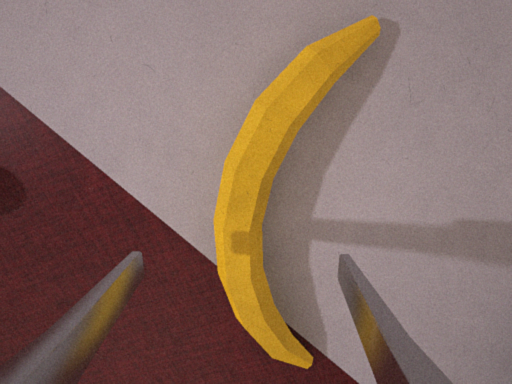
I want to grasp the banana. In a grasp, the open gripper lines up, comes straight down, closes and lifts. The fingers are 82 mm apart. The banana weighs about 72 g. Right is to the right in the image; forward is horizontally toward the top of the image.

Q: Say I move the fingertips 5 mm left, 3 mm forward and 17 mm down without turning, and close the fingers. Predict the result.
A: The fingers miss it, and close on air.

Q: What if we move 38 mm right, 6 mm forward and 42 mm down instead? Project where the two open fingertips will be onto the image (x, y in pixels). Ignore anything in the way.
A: (240, 212) and (391, 213)

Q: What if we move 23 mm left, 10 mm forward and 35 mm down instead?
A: (124, 210) and (279, 211)
